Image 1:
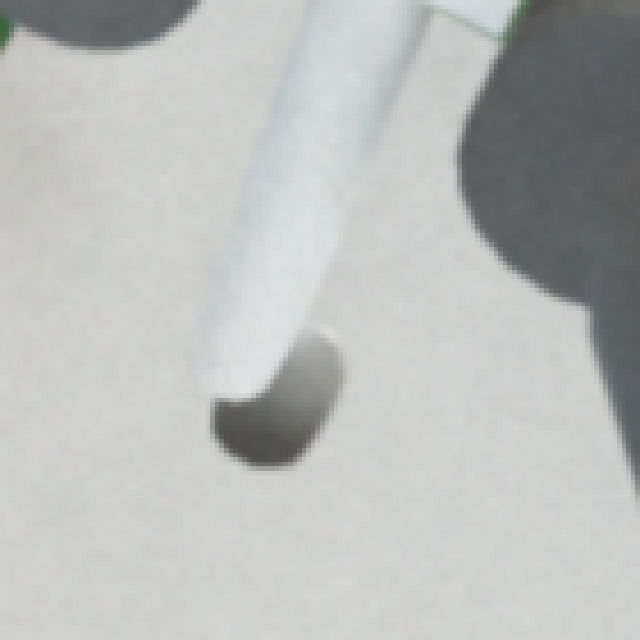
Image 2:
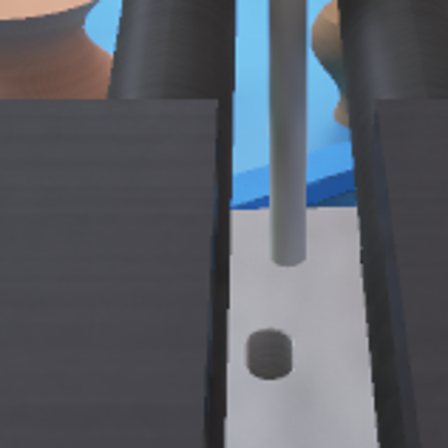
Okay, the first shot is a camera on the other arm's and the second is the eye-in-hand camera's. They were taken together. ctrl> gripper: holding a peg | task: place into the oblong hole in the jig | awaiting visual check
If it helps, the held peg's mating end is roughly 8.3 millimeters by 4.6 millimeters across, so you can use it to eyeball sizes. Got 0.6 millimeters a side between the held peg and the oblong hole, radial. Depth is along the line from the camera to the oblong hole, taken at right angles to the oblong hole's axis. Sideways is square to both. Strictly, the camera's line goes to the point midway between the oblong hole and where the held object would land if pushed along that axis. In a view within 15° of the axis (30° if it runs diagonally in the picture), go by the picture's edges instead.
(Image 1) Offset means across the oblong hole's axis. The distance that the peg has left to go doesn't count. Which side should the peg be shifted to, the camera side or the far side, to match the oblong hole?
The far side, 4.3 mm.
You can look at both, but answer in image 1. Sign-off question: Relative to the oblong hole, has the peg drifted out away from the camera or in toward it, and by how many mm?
In toward the camera, 4.3 mm
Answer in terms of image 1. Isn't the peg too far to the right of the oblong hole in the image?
No
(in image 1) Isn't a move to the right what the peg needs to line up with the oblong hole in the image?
Yes
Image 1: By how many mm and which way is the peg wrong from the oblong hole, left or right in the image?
2.9 mm left
